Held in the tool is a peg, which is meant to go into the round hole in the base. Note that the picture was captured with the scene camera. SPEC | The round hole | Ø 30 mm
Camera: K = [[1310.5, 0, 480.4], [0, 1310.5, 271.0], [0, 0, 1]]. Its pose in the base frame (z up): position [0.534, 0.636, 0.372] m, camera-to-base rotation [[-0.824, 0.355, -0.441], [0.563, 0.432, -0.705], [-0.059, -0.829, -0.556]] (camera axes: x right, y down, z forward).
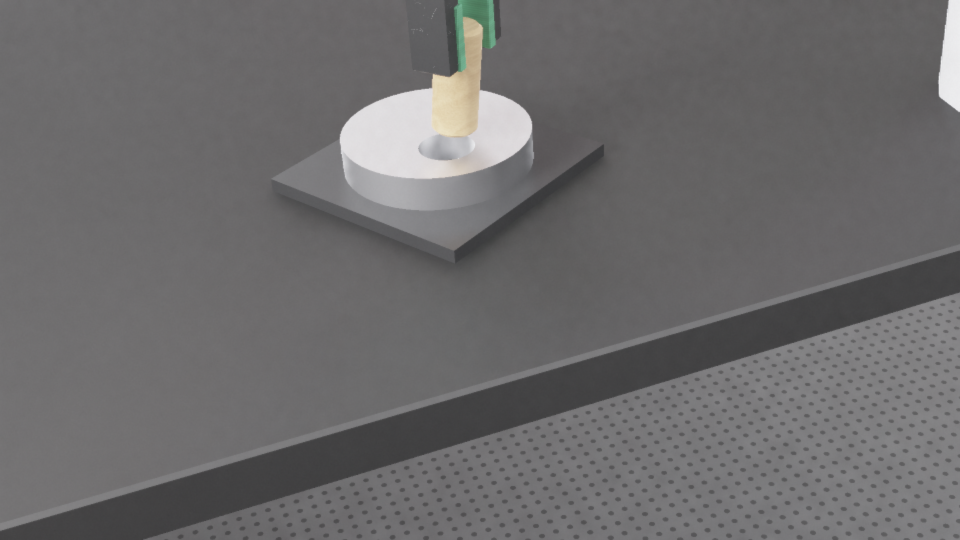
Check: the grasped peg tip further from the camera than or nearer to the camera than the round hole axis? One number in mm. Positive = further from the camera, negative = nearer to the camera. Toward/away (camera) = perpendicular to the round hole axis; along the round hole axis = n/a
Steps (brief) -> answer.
Tip at (454, 128), round hole at (446, 146)
Gap along the axis ≈ 7.4 mm
Pushed straight in, it lands at (455, 141)
Its miss has a component of 4.7 px further from the camera
Scale that way ≈ 0.9 px/mm
Offset = 4.7 / 0.9 = 5.2 mm
Answer: 5.2
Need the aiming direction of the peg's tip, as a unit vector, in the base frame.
[0.09, -0.05, -0.99]
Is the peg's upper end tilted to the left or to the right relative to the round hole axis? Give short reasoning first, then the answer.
Tip at (454, 128)
30 mm back along its center line: (456, 76)
If it were straight, that would be at (450, 76)
The difference has a component of 6.2 px to the right
At about 1.94 px/mm, that's 6.2 / 1.94 = 3.2 mm
Its upper end leans asin(3.2 / 30) = 6° that way, so its tip points to the left
Answer: right
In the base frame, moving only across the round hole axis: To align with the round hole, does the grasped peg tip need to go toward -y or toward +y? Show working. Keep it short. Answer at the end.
Move to the right ≈ -5.0 mm, along [-0.86, 0.52, 0.00]
Move further from the camera ≈ -5.2 mm, along [-0.52, -0.86, 0.00]
y: -5.0 × 0.52 + -5.2 × -0.86 = 1.9 mm
Answer: +y
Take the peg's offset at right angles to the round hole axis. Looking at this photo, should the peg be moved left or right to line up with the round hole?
It should be moved left.
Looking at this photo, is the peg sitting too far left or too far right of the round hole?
It's sitting too far right.
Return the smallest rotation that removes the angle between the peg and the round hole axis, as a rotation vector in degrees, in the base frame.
[3, 5, 0]
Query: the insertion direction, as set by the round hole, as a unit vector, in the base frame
[0.00, 0.00, -1.00]
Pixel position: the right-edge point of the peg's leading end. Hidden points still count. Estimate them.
(473, 129)
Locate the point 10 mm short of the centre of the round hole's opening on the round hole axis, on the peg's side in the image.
(445, 129)
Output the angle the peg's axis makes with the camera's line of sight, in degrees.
63
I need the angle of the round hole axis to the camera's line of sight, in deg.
62
